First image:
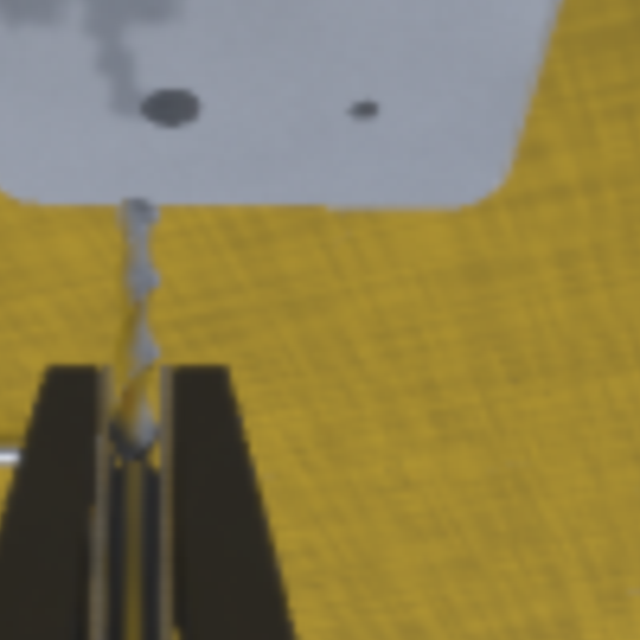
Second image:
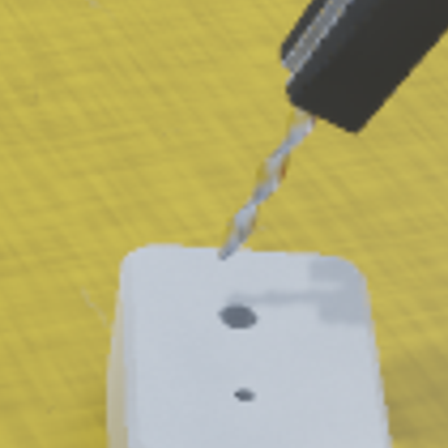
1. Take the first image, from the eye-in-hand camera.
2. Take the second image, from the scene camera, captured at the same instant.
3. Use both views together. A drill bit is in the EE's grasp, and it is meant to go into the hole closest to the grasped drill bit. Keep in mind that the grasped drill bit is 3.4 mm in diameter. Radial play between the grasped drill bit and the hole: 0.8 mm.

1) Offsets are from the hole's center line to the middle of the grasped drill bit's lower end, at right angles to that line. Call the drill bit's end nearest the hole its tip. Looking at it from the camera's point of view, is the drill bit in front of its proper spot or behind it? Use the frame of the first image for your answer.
behind
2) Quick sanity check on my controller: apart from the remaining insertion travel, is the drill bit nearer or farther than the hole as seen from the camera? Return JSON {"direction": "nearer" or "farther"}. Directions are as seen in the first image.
{"direction": "farther"}
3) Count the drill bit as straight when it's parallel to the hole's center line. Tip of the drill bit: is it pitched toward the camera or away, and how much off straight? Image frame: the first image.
Away, 18°
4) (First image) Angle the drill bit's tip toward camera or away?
toward
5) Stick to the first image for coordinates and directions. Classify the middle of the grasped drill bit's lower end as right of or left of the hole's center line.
left
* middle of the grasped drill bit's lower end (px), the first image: (140, 207)
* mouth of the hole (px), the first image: (171, 108)
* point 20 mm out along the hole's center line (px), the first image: (175, 314)
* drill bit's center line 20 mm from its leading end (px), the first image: (137, 368)
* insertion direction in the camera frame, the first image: [-0.01, -0.87, 0.49]
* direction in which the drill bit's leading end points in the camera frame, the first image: [0.00, -0.67, 0.74]
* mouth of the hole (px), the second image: (238, 317)
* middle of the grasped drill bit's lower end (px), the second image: (224, 253)
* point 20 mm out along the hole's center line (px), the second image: (260, 188)
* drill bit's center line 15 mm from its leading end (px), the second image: (277, 161)
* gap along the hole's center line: 8.0 mm
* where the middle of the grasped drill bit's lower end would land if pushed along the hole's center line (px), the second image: (215, 303)
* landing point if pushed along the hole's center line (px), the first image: (139, 128)
